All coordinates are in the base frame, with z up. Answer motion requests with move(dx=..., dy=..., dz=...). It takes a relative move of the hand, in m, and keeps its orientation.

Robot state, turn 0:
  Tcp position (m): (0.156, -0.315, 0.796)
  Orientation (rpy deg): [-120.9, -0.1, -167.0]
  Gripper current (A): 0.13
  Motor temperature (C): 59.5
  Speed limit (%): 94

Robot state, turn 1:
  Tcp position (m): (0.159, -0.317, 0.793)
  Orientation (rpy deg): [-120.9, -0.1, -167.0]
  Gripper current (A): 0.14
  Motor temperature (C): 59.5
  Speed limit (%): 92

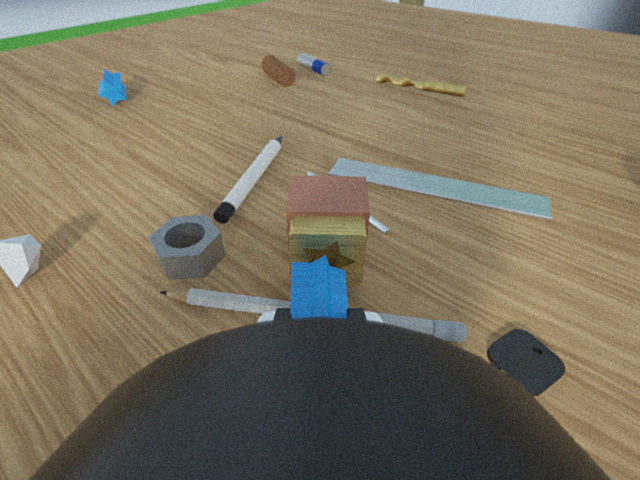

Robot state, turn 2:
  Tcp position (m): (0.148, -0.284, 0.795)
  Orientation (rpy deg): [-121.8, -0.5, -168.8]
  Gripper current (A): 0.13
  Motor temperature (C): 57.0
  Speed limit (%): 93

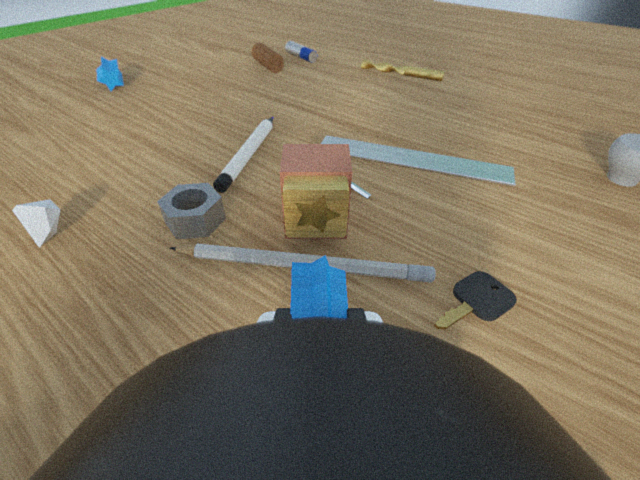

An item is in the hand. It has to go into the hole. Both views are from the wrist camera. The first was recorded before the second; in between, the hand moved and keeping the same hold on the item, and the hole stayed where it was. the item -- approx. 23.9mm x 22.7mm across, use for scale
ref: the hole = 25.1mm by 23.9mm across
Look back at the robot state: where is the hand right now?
(0.148, -0.284, 0.795)
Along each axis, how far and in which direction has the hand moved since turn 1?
(-0.011, 0.033, 0.002)
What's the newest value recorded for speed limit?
93%
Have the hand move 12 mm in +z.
move(dx=0.000, dy=0.000, dz=0.012)
